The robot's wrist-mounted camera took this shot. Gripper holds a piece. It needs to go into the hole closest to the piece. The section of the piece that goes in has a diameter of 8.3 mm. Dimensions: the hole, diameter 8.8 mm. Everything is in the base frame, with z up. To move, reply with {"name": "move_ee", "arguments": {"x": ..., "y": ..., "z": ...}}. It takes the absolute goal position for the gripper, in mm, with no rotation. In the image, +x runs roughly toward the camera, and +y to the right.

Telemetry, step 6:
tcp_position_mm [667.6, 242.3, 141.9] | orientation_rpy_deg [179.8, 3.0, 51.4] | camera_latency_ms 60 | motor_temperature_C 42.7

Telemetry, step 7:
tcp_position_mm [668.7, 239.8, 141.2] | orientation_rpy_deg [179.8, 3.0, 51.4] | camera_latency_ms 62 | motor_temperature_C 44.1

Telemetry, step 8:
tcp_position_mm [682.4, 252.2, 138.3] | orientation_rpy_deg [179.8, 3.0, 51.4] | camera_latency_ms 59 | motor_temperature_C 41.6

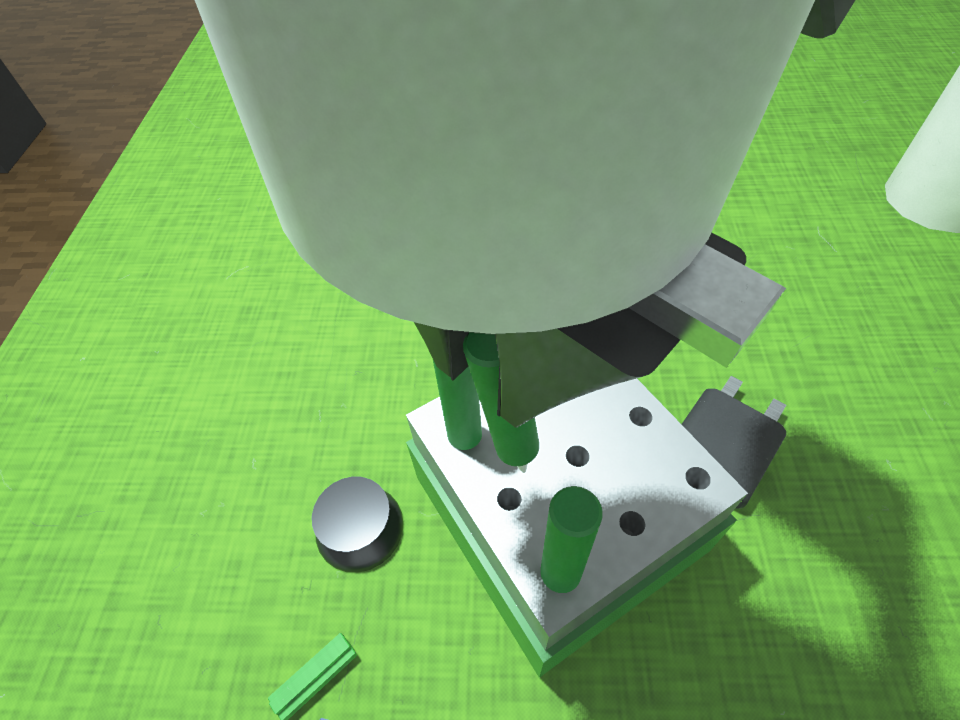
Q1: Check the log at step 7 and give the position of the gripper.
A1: [668.7, 239.8, 141.2]
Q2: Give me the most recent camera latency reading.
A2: 59 ms
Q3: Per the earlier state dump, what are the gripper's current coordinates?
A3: [682.4, 252.2, 138.3]
